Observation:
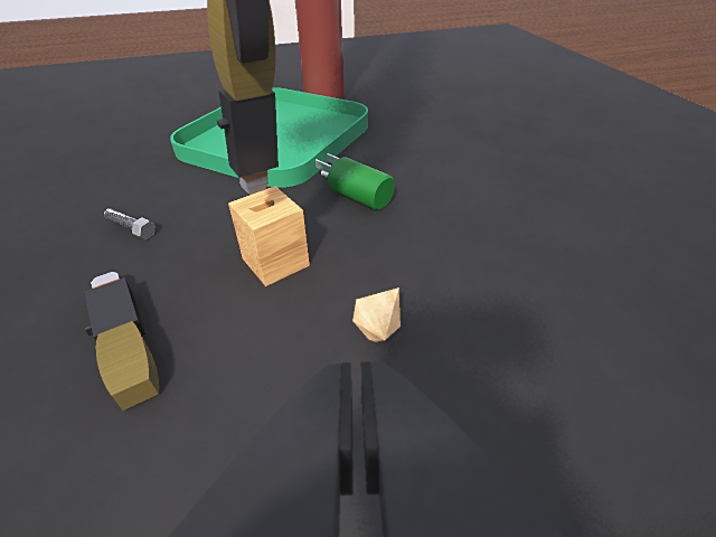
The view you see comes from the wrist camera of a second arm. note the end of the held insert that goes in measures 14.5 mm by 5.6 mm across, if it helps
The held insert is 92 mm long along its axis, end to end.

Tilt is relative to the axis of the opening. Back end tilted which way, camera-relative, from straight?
Toward the camera.

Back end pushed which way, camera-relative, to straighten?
Away from the camera.

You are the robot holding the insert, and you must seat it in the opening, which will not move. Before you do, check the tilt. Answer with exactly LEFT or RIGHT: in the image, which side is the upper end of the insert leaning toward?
RIGHT

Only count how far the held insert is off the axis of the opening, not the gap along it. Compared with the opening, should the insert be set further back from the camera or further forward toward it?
Further back

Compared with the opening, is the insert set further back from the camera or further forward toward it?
Further forward

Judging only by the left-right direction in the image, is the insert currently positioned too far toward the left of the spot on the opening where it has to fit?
Yes

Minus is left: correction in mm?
2 mm
